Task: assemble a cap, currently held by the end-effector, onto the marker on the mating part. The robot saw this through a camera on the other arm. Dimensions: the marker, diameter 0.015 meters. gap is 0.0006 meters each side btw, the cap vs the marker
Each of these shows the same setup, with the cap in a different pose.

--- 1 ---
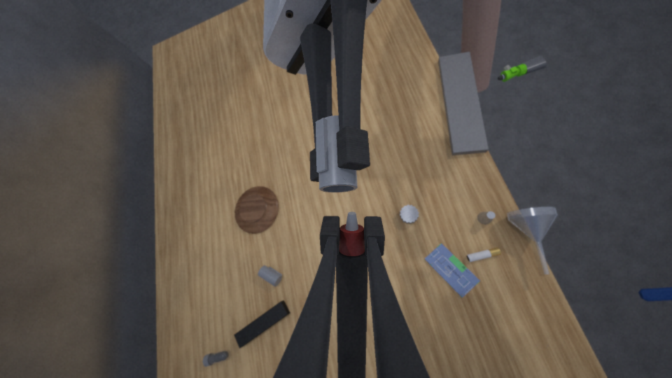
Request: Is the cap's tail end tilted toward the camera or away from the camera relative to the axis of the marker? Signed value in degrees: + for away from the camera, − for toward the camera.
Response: 27
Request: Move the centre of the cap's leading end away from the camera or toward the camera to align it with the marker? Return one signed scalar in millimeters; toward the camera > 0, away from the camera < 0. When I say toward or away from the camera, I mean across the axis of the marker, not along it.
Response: -5.0
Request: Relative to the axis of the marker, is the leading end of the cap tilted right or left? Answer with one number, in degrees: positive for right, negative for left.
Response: 2
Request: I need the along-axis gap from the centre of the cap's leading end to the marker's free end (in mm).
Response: 15.5

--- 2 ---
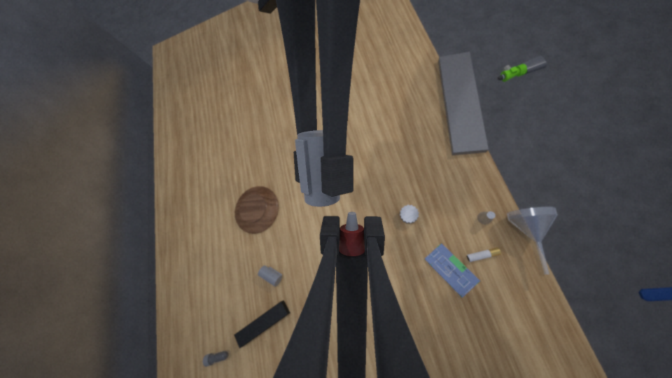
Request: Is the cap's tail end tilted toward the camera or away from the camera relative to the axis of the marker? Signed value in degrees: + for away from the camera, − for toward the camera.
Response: -7
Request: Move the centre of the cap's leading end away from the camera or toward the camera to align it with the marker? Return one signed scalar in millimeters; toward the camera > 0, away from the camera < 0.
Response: 2.5
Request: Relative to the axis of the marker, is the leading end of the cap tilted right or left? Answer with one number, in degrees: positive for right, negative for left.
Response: 2
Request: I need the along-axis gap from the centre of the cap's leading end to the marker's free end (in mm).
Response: 7.7

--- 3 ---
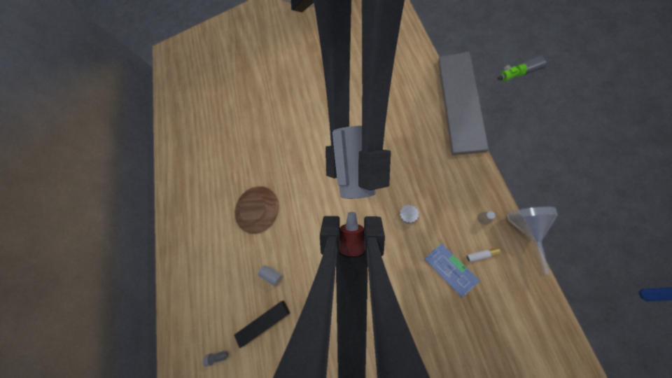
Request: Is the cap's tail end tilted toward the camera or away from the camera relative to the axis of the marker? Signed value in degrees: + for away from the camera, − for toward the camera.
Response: 8
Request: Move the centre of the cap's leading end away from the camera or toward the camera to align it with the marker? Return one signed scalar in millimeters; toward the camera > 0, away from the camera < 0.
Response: 2.7
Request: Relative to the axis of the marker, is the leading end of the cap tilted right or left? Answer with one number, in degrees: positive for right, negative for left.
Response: 5
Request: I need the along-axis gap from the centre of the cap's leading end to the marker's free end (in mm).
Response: 9.7
